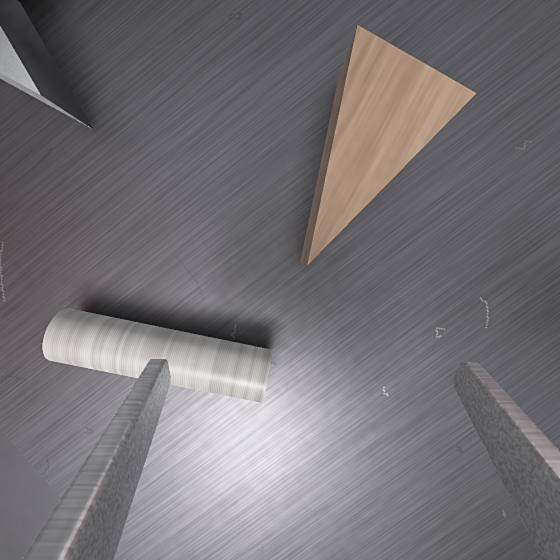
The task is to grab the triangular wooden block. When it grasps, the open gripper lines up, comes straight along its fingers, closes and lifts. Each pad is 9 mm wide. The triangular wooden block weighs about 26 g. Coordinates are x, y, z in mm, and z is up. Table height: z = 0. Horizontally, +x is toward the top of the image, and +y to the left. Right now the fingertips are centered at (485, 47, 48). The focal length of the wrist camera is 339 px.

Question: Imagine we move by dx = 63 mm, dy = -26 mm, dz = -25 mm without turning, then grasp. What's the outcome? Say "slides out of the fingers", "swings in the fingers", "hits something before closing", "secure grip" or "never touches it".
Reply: secure grip

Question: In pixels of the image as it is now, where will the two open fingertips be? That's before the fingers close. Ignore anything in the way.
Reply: (270, 150) and (506, 154)

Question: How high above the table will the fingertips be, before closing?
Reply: 24 mm
